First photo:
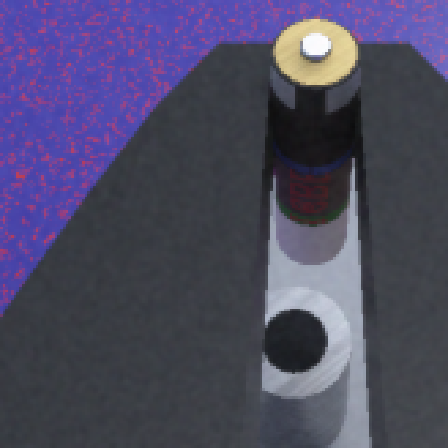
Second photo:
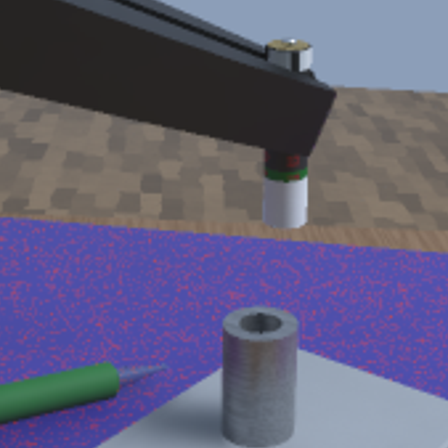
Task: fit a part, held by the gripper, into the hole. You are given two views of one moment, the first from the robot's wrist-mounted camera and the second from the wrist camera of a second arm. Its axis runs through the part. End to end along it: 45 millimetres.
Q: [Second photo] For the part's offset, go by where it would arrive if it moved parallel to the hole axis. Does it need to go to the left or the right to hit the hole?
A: left
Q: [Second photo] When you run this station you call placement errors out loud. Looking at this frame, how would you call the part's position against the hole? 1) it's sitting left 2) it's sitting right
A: 2
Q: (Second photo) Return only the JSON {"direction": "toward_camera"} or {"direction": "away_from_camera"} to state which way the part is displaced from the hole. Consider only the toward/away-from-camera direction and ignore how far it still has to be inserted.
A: {"direction": "toward_camera"}
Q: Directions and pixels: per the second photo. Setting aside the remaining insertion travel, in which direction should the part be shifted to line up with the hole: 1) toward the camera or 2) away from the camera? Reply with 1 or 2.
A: 2
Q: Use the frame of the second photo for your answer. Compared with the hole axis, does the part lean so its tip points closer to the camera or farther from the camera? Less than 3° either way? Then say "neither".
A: neither
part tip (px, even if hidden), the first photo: (311, 233)
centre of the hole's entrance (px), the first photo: (294, 340)
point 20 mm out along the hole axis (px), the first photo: (292, 286)
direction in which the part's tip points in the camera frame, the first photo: [-0.01, 0.66, 0.75]
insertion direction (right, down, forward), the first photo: [0.00, 0.67, 0.74]
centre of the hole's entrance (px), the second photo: (260, 323)
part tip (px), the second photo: (284, 221)
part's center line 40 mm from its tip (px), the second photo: (288, 61)
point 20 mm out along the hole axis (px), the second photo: (262, 248)
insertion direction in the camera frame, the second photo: [-0.04, 0.96, 0.28]
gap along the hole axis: 28 mm
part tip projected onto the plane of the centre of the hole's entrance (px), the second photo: (281, 326)
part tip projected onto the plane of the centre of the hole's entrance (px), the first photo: (311, 313)
